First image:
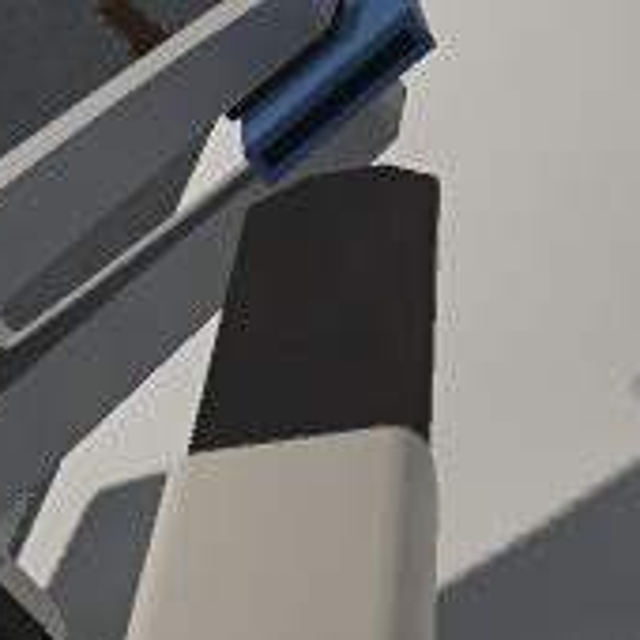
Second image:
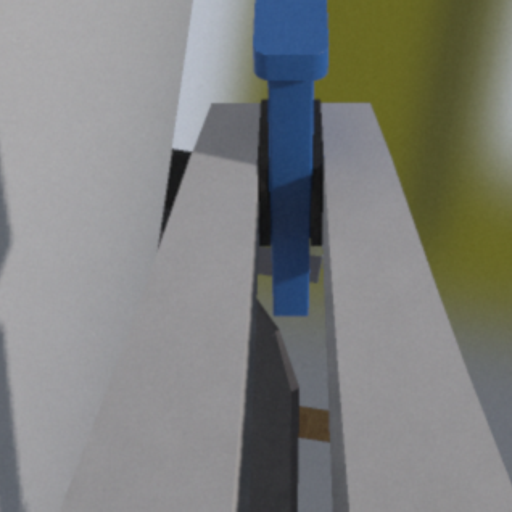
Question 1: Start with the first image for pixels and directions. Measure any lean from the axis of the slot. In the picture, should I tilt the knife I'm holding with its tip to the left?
Yes

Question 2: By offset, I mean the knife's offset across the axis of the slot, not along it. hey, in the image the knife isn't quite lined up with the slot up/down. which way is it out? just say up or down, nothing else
down

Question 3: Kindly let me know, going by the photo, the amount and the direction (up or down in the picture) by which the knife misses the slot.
Down, 5.0 mm

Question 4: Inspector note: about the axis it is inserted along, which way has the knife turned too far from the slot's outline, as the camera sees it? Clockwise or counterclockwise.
clockwise

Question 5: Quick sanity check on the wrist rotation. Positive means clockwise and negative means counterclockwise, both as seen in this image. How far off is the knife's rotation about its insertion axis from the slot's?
29.1°

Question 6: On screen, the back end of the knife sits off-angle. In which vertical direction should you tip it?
Up

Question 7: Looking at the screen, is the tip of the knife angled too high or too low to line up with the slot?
Too high

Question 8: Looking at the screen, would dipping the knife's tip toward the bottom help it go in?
Yes
